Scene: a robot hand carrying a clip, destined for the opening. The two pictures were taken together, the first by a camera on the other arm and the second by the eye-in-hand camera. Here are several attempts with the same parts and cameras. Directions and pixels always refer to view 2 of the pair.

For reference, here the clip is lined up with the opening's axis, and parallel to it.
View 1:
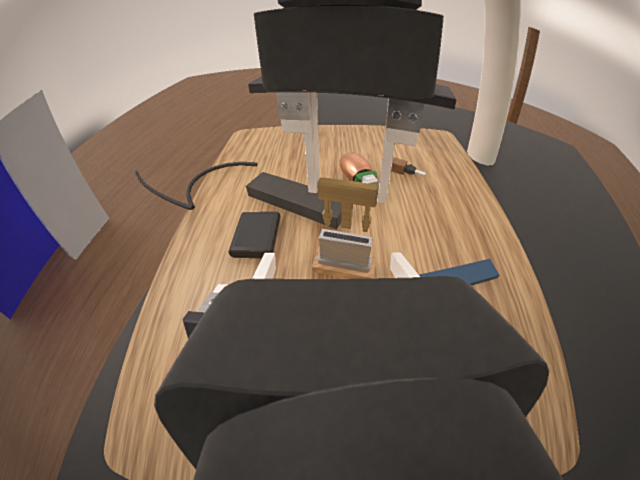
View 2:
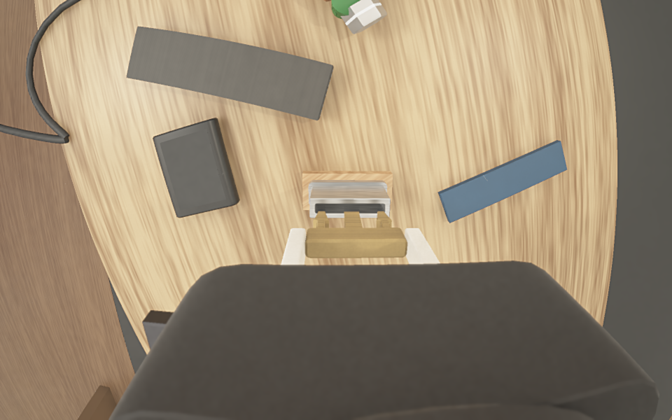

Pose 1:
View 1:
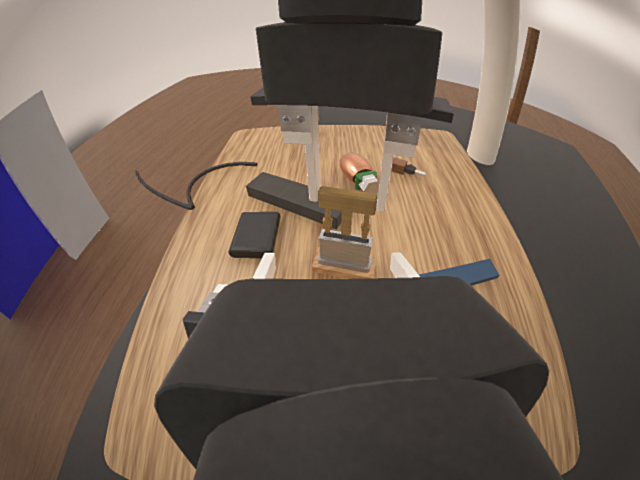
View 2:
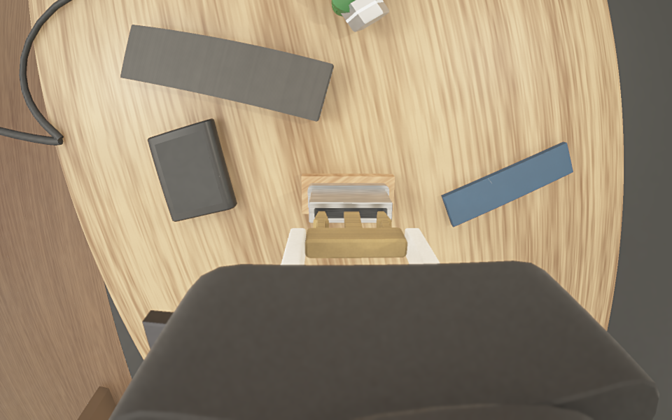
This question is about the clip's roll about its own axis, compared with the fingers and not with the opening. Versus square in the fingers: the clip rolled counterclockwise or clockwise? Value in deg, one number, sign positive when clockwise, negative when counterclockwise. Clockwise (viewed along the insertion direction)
0
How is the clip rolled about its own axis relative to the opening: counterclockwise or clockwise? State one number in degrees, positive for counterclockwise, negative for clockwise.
0
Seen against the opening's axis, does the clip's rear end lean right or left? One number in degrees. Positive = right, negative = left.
0
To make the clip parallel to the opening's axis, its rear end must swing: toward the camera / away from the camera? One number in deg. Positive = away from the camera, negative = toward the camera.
0
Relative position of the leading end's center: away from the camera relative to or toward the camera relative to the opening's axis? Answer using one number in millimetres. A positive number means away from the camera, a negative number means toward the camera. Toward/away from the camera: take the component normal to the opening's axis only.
0.0
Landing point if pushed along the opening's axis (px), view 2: (350, 213)

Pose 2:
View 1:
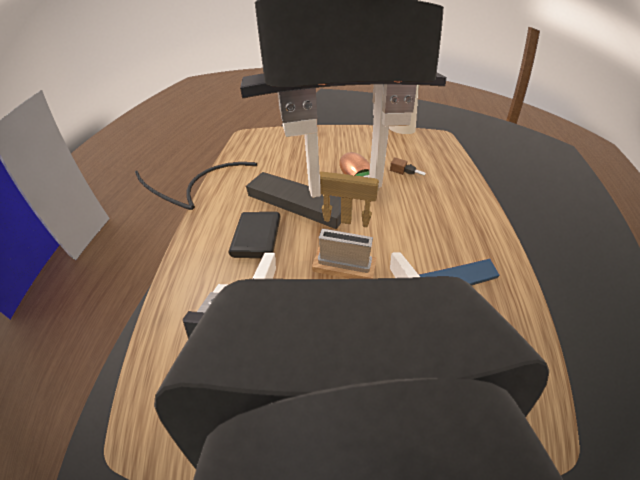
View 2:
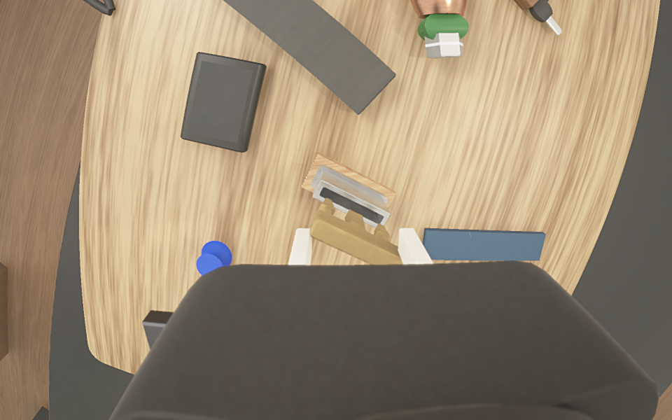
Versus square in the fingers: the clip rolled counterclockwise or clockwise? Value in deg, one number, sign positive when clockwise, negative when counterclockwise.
27
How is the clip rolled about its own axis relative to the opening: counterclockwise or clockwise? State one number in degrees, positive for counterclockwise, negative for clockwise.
0
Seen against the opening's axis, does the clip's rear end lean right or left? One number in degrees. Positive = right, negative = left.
0
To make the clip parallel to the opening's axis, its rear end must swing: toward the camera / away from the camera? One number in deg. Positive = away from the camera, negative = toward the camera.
0
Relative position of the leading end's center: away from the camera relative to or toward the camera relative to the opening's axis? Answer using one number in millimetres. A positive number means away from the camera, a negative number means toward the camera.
-0.1
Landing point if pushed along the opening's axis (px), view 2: (351, 205)

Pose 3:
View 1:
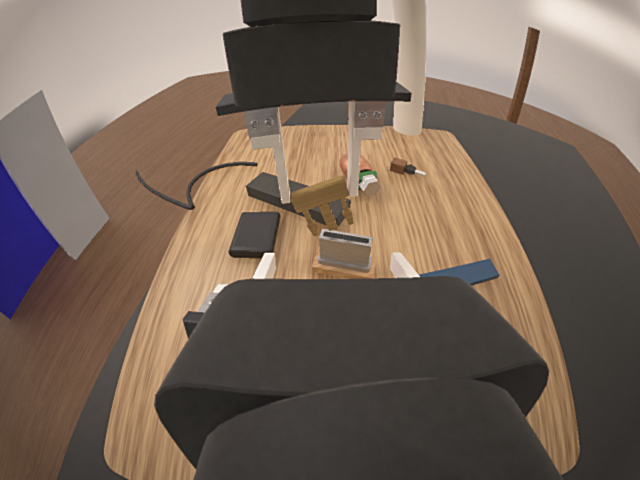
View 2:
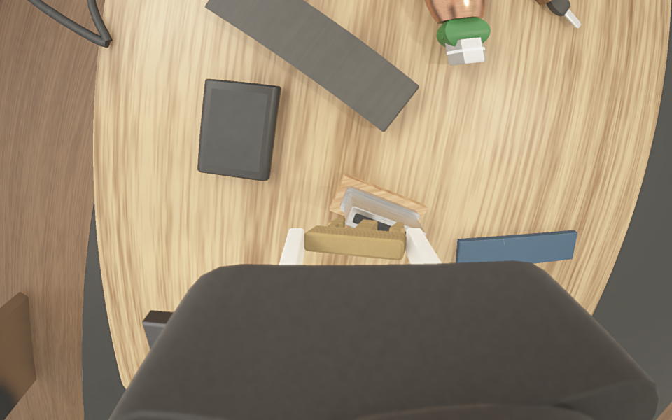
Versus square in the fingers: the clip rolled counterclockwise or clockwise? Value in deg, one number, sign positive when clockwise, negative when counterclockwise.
1
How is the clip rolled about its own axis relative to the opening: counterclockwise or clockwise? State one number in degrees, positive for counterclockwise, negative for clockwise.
21
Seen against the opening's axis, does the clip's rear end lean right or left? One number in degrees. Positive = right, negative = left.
-12
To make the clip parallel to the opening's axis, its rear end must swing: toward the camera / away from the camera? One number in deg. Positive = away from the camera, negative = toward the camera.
13
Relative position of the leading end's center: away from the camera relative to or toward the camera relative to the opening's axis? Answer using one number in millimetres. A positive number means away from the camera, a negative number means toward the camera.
-7.7
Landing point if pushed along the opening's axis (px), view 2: (369, 220)
